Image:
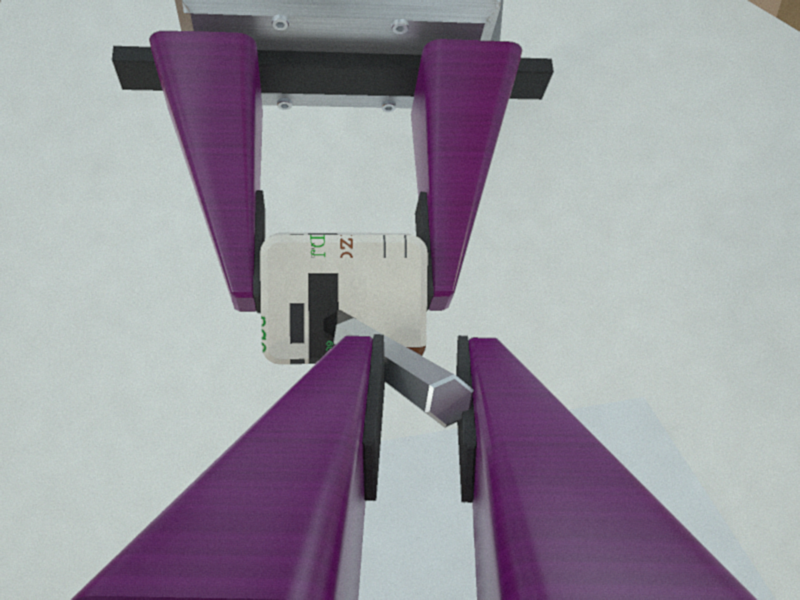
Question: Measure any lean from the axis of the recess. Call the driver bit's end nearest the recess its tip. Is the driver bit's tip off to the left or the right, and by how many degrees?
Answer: The left, 11°
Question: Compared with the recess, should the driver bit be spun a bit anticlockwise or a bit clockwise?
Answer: anticlockwise
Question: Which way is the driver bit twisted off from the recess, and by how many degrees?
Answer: Clockwise, 10°
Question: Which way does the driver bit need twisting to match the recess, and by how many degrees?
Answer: Counterclockwise, 10°
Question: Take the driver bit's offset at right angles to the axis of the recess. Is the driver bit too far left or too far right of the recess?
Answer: right
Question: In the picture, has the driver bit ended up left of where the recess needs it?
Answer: No
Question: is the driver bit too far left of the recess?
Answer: no
